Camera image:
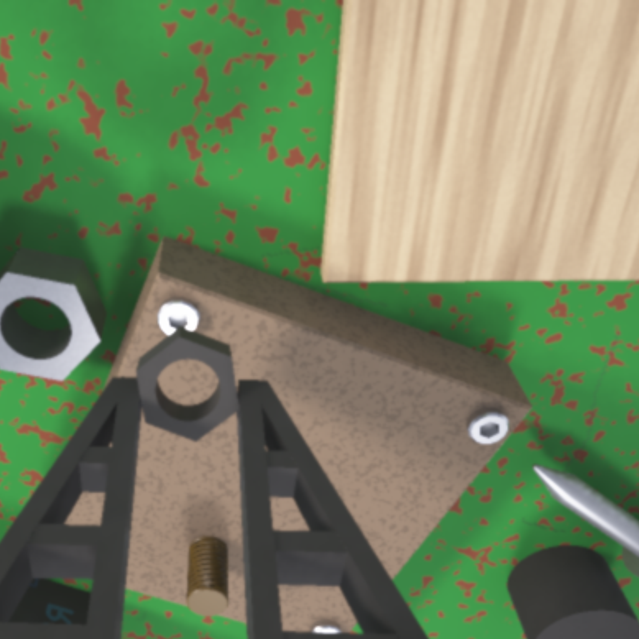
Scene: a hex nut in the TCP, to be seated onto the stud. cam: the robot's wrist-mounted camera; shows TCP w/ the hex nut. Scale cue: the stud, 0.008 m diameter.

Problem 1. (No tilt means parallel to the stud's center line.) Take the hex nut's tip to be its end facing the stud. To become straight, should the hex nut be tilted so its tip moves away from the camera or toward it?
It should be tilted so its tip moves toward the camera.

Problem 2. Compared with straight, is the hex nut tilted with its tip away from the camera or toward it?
It's tilted with its tip away from the camera.

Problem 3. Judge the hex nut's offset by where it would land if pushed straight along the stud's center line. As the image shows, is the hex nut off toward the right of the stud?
No

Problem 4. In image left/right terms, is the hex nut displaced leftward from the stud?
Yes

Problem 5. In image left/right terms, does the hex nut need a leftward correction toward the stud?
No

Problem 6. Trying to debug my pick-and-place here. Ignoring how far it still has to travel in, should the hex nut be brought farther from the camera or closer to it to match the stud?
Farther

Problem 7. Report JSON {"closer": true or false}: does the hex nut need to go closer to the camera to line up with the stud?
{"closer": false}

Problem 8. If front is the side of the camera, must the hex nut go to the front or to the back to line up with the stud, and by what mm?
To the back, 51.9 mm.
